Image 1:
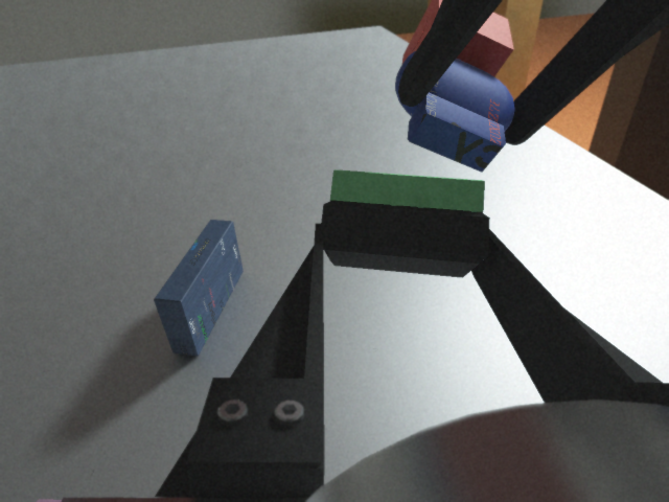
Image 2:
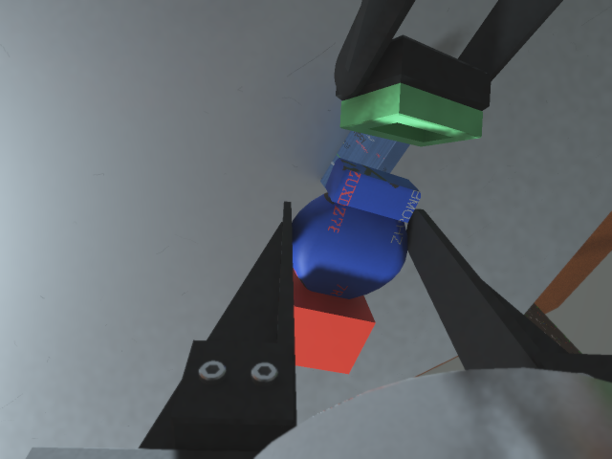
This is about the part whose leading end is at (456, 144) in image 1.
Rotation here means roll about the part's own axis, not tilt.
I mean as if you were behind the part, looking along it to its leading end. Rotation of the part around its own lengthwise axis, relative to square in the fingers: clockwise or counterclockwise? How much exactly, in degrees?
clockwise, 6°
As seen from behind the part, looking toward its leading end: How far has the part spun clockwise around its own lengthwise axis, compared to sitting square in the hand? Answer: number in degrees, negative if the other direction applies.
6
